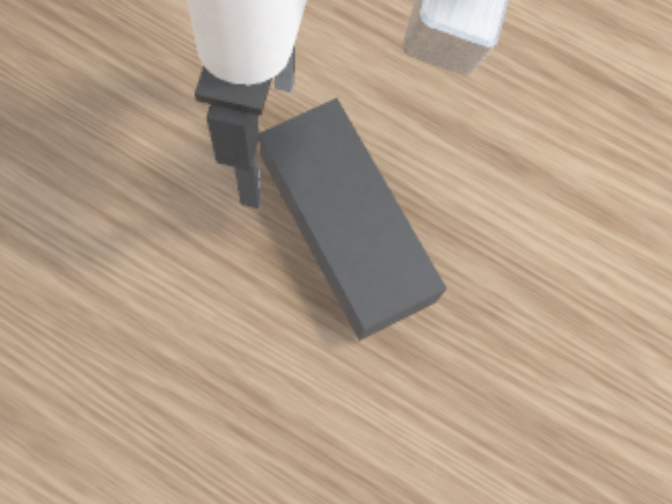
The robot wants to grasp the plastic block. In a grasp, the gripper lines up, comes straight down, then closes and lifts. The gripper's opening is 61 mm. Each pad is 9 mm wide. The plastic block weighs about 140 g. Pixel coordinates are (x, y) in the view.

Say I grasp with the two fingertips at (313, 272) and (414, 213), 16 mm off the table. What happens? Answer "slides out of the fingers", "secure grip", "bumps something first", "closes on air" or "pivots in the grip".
secure grip
